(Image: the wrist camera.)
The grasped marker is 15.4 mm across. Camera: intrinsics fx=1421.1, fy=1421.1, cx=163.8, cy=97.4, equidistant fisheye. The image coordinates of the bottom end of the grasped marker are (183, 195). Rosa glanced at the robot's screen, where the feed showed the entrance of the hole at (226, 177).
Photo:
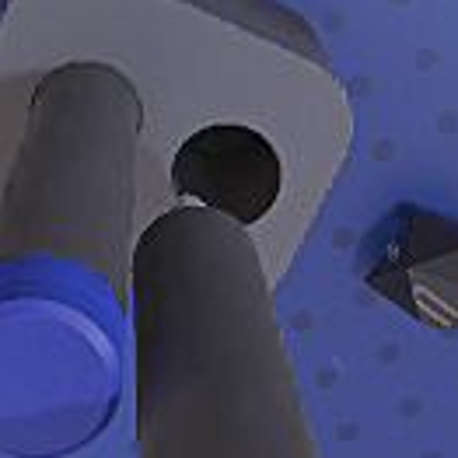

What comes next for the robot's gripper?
Tilt the grasped marker's back end 2° left and 2° farther from the camera, pivoting on its leading end. Move the grasped marker 6.3 mm right and 0.6 mm closer to the camera. Then slide it straight in.

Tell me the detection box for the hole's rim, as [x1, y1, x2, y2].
[170, 123, 281, 229]

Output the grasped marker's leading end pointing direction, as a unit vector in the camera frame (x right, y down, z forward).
[-0.03, -0.21, 0.98]

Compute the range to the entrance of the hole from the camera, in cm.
20.7 cm

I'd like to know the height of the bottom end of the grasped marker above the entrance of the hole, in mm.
4.6

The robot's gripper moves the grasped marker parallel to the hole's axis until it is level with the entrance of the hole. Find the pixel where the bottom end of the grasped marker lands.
(183, 185)

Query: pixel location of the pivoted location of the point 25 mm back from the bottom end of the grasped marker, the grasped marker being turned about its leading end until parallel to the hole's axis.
(186, 257)
